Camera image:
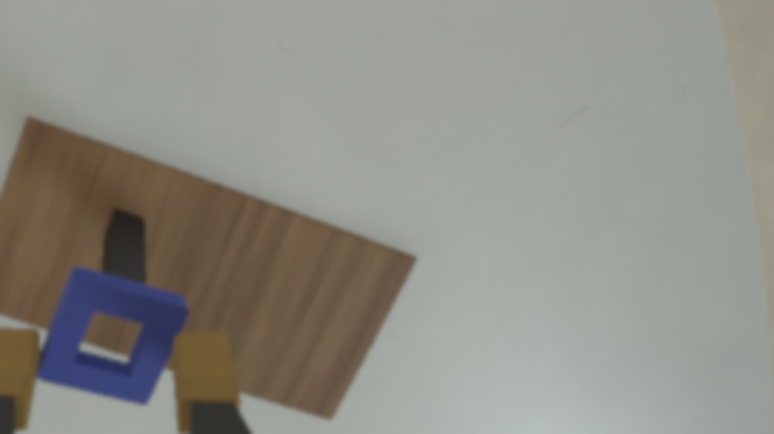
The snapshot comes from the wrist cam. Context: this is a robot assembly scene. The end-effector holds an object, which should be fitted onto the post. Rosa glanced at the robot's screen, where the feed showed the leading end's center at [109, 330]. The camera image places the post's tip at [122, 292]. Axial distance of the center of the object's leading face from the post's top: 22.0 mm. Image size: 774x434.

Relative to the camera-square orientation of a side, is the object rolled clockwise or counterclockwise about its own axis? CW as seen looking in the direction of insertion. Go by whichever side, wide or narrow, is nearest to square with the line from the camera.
clockwise

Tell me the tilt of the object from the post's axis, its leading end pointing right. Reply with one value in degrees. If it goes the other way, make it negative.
-8

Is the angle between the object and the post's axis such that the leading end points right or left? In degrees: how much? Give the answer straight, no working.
8° left

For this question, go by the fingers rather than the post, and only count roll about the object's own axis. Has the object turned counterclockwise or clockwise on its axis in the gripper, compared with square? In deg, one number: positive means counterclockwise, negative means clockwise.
-19

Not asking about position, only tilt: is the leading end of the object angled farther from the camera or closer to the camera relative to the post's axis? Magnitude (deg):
2° closer

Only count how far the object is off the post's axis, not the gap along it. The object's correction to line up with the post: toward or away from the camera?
Away

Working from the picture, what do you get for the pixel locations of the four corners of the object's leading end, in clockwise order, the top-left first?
[73, 263], [186, 295], [143, 391], [34, 364]

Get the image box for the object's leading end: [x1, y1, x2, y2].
[34, 263, 186, 391]

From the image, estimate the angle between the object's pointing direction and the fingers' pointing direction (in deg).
9

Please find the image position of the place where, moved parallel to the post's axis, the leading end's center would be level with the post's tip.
[112, 275]
